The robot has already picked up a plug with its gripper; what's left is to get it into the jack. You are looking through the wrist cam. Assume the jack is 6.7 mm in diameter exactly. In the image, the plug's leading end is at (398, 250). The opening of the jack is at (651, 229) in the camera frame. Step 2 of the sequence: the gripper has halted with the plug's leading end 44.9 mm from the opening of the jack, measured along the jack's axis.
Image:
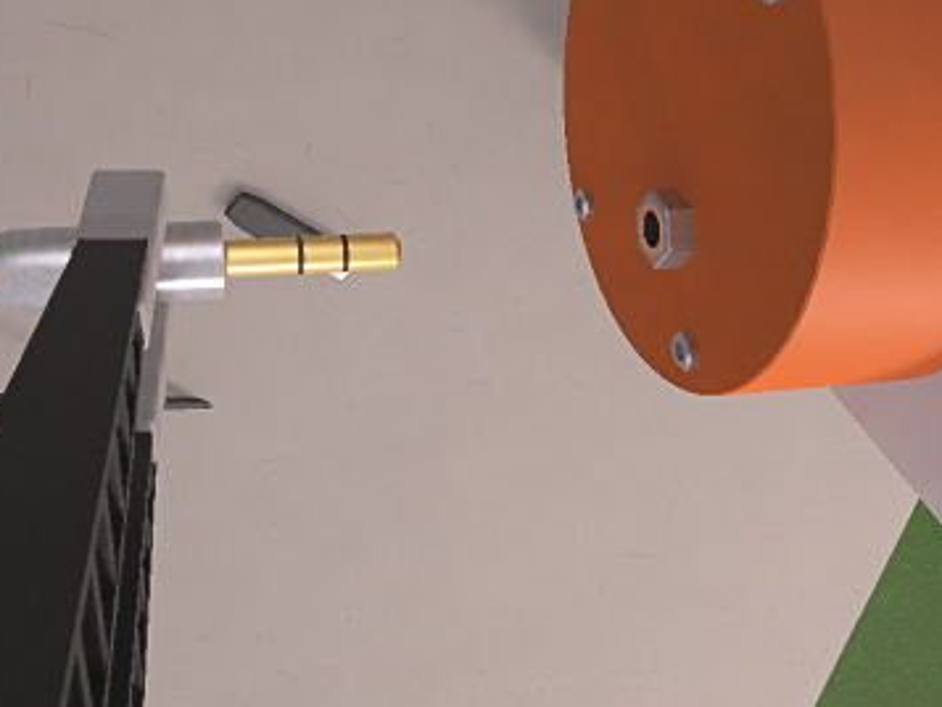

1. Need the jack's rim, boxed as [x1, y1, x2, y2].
[643, 210, 660, 248]
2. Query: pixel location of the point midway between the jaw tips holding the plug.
(135, 247)
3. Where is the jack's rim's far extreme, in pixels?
(643, 229)
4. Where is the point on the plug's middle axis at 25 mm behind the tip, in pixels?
(251, 257)
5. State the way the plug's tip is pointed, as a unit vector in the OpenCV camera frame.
[0.99, -0.04, 0.12]
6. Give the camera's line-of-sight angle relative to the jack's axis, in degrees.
65
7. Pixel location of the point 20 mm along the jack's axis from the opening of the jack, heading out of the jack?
(540, 236)
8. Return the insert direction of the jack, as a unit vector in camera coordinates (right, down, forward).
[0.99, -0.06, 0.10]
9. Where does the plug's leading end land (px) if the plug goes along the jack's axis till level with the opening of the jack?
(652, 233)
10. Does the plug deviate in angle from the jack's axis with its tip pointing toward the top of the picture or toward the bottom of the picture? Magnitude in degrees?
1 degree down
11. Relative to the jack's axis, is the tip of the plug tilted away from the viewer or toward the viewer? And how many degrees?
1 degree away
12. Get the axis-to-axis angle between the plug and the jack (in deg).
2
